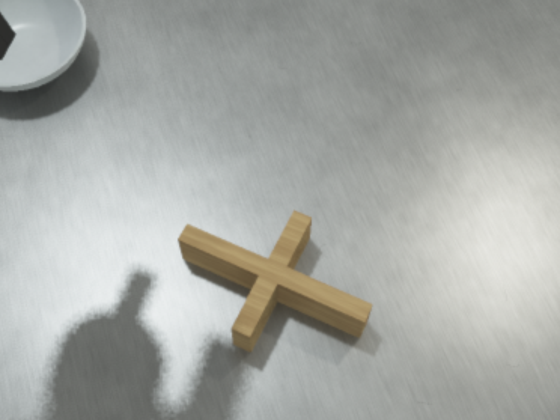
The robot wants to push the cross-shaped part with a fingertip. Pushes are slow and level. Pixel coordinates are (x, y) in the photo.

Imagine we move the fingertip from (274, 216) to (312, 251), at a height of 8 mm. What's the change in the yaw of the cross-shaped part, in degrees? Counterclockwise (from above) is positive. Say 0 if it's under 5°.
-24
